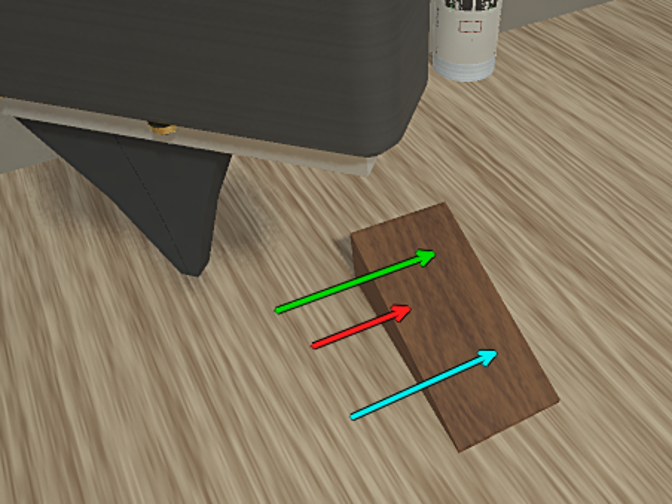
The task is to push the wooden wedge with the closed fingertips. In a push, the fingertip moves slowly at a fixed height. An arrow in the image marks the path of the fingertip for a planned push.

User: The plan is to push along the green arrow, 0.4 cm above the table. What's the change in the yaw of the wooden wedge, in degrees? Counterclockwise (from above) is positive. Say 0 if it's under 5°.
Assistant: -44

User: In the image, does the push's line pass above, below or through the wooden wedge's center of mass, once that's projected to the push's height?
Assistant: Above it

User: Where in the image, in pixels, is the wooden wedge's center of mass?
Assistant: (434, 299)
